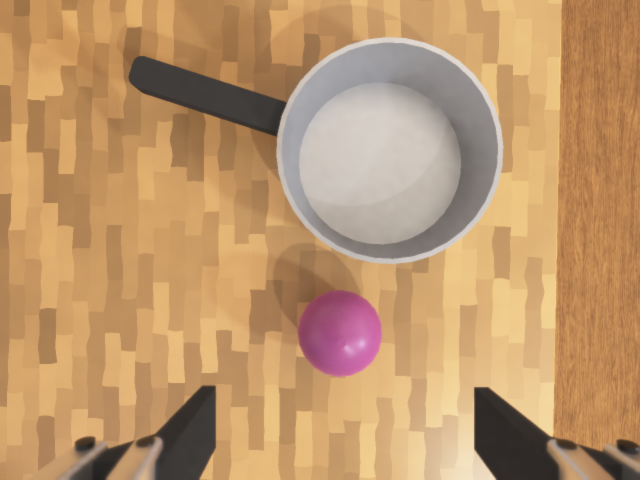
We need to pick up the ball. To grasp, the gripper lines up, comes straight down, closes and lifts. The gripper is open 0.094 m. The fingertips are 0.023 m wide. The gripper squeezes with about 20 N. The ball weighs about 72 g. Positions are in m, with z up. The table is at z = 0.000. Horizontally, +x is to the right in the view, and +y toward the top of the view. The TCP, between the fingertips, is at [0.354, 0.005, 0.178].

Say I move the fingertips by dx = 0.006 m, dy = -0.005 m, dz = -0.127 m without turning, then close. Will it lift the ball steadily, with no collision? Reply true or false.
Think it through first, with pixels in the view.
Open fingertips: [274, 341] and [412, 341]
Their height above the table: 0.051 m
Way in: clear.
The fingers overlap it by 0.011 m from their tips.
They meet a corner or a slope.
That's too steep for friction to hold.
Answer: false
